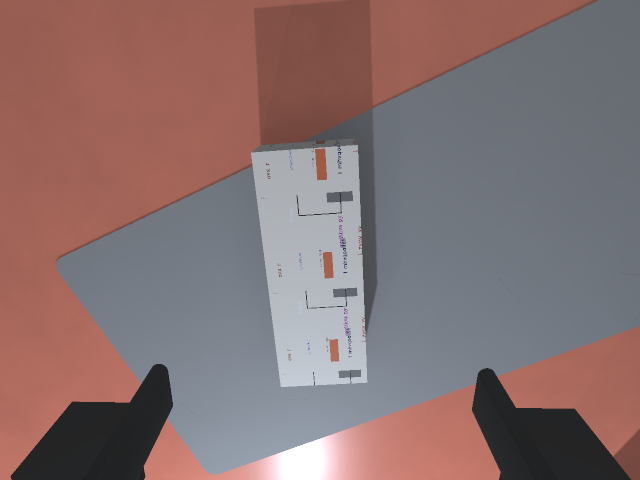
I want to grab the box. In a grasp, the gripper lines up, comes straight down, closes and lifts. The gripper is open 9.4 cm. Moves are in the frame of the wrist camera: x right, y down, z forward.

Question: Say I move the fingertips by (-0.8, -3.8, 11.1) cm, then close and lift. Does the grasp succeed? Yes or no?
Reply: No
